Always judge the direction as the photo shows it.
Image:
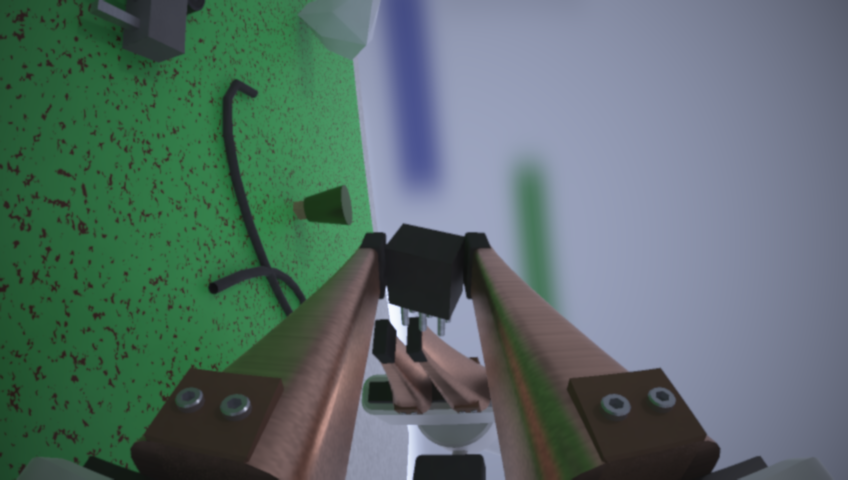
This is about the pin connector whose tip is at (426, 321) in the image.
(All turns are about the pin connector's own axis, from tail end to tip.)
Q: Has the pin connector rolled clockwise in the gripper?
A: Yes
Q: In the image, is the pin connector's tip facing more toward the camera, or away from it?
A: Away
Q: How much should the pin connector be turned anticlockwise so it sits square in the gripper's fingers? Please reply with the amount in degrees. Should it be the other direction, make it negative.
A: +21
